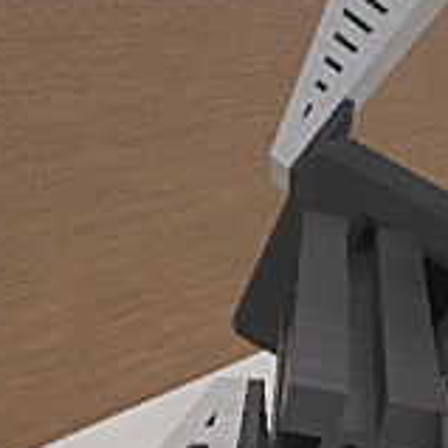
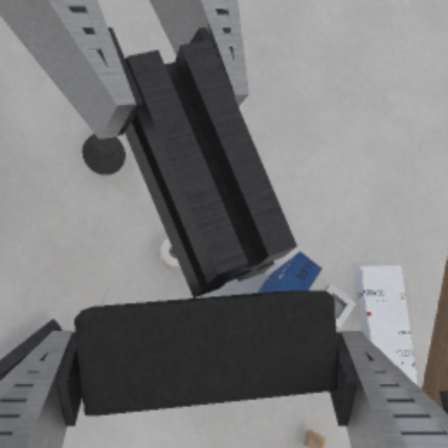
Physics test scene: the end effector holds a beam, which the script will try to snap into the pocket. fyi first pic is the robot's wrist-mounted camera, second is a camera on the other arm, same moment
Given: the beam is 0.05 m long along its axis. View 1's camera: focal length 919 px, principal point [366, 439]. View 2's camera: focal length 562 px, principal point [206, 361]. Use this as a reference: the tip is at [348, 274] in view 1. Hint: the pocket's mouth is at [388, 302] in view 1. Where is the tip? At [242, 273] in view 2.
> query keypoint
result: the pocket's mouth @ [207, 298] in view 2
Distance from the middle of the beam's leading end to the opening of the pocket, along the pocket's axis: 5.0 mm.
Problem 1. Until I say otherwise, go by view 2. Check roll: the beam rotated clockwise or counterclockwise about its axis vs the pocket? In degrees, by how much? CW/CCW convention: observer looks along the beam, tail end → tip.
counterclockwise, 12°

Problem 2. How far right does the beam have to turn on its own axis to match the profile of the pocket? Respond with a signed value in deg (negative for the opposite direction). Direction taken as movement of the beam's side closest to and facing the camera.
-12

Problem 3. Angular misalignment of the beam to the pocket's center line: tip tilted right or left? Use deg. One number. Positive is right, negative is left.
18

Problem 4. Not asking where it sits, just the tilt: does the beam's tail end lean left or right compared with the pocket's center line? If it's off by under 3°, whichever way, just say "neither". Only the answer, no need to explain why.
left

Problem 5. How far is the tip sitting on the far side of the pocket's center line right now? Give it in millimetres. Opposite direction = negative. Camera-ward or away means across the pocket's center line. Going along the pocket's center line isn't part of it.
-0.9

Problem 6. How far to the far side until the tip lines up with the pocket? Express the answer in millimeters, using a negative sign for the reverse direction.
0.9

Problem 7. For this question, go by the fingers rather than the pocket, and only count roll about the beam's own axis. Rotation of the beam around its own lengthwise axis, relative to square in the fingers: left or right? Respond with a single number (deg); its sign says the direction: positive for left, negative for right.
14

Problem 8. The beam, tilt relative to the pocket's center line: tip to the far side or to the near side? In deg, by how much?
near side, 8°

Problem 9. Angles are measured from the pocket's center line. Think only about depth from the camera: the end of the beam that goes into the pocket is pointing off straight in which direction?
Toward the camera
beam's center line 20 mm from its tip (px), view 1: [349, 335]
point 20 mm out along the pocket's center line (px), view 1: [371, 330]
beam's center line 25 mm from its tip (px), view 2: [201, 174]
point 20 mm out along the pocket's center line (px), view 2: [200, 210]
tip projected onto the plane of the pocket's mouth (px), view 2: [244, 295]
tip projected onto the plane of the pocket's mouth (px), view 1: [353, 268]

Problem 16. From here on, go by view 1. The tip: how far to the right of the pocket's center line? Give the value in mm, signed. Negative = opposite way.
-6.4

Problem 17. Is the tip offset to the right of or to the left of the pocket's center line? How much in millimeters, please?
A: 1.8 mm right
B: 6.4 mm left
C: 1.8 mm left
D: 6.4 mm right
B

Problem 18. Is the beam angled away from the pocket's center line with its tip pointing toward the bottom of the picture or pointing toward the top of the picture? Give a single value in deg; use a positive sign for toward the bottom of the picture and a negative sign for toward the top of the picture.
-17
